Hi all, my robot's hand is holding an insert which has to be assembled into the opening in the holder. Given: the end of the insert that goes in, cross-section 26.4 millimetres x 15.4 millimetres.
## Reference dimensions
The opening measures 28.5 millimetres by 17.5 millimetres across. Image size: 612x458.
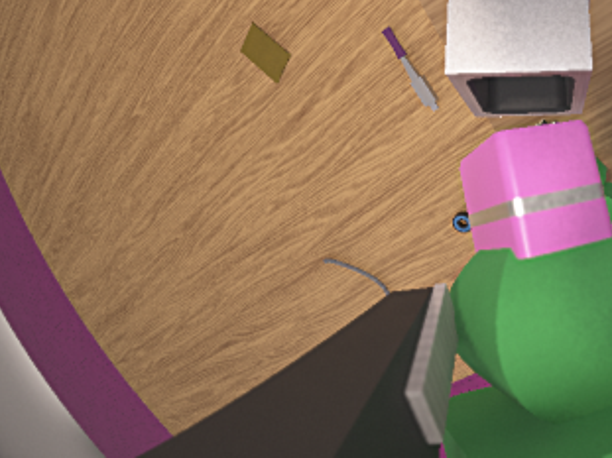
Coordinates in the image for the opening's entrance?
[524, 97]
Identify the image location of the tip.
[516, 143]
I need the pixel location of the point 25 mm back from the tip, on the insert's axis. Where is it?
[547, 285]
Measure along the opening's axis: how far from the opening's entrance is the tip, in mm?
10.7 mm
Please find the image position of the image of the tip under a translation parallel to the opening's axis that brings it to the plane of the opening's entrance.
[515, 83]
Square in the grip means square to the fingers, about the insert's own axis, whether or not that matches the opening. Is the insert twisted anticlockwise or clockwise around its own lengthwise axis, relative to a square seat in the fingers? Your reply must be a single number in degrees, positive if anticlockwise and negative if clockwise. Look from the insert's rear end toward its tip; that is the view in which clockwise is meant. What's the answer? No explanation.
-22.7
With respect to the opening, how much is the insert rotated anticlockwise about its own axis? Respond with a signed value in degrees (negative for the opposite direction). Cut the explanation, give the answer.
-22.7
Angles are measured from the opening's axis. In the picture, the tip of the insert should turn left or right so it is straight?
right
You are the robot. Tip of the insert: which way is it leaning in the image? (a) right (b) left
b
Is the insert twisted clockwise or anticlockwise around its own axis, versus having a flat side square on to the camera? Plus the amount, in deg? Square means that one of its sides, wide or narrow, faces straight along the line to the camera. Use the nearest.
20.7 degrees clockwise
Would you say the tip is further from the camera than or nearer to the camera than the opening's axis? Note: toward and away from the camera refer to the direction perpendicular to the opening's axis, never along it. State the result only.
nearer
